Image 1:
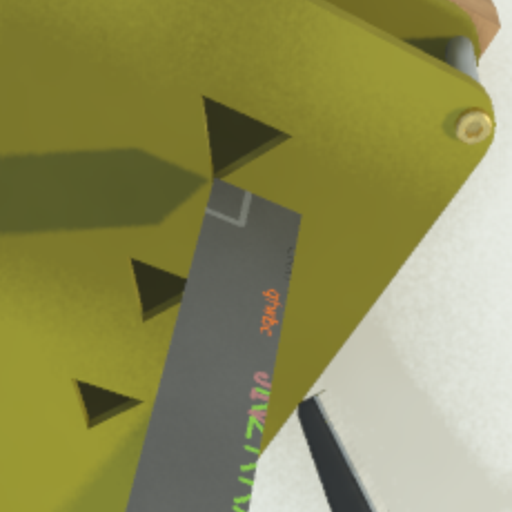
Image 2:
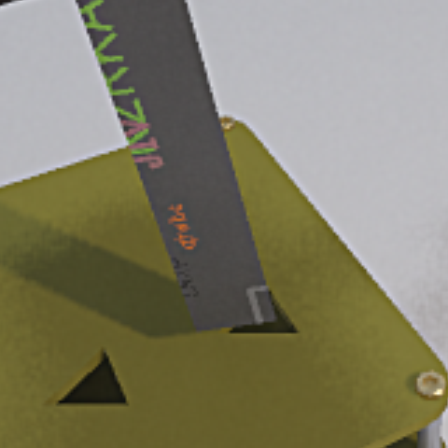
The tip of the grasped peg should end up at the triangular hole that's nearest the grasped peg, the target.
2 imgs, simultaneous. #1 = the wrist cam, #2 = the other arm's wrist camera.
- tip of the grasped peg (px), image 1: (249, 216)
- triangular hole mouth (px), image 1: (235, 139)
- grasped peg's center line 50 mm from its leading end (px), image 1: (198, 439)
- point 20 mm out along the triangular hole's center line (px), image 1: (231, 213)
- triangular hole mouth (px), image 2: (260, 315)
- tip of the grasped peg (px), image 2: (237, 310)
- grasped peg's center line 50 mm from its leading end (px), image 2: (166, 84)
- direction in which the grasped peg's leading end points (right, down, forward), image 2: [0.16, 0.77, 0.62]
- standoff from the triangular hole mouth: 10 mm
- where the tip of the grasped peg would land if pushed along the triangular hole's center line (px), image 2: (244, 344)
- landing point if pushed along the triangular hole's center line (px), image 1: (250, 180)
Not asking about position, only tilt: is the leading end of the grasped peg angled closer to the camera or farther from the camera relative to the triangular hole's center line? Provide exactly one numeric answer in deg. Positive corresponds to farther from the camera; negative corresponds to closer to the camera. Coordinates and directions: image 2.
-5
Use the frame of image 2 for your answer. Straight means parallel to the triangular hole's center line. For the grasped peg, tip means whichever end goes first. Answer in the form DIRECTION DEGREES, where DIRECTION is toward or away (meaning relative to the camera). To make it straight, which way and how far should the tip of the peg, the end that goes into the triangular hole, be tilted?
away 5
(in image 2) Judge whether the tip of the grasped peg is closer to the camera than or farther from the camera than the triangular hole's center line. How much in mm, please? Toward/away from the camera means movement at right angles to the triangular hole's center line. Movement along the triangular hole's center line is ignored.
closer, 7 mm
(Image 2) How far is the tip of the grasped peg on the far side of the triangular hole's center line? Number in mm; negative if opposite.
-7
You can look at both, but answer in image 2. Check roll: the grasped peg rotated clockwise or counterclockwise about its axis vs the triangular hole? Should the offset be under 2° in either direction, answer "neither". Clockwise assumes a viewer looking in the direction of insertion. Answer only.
counterclockwise
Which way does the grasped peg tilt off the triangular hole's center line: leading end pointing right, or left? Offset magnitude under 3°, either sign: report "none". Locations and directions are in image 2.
right
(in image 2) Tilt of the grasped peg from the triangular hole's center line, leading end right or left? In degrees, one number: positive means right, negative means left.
+5
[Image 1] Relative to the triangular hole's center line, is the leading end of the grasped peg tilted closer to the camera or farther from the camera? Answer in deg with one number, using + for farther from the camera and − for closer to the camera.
-1
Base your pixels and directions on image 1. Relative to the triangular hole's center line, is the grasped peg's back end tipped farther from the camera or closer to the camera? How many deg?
farther, 1°
